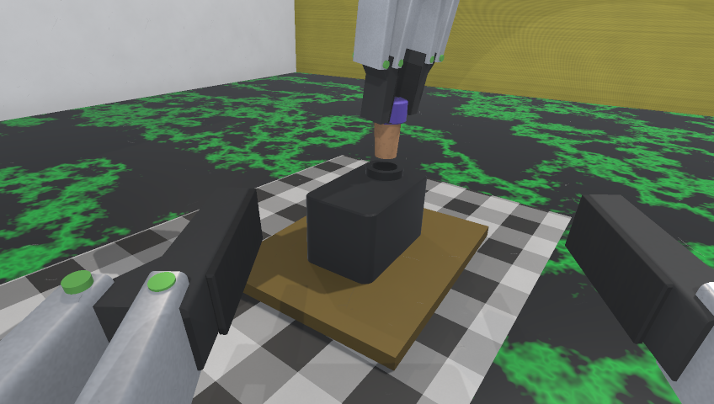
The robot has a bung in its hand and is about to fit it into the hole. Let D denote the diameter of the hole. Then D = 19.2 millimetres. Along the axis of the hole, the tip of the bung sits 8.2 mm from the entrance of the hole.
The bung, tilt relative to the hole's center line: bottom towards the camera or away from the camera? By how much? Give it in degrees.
0 degrees

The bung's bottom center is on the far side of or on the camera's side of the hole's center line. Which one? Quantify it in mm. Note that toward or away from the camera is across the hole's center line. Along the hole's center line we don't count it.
0 mm
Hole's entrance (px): (384, 166)
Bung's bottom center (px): (385, 155)
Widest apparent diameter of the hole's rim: 26 px
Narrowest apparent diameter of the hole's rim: 9 px
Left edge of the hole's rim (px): (371, 165)
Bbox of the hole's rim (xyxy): [371, 161, 397, 170]
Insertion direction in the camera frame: [-0.03, 0.92, 0.40]
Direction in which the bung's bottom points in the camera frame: [-0.03, 0.92, 0.40]
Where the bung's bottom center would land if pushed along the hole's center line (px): (384, 166)
